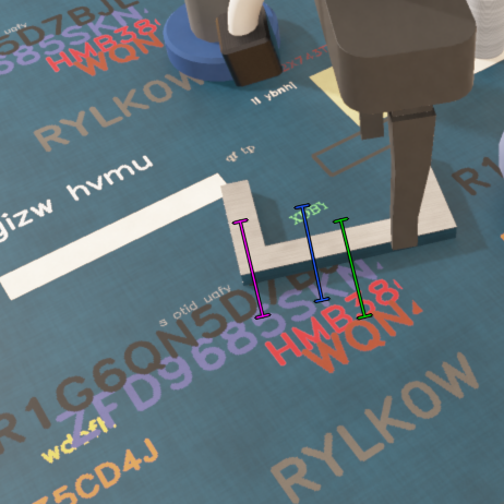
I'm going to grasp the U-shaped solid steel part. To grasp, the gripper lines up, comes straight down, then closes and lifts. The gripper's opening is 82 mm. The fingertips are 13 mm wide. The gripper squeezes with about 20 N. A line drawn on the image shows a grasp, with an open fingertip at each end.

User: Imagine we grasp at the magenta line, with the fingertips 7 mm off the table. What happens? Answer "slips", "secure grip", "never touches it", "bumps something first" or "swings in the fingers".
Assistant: bumps something first
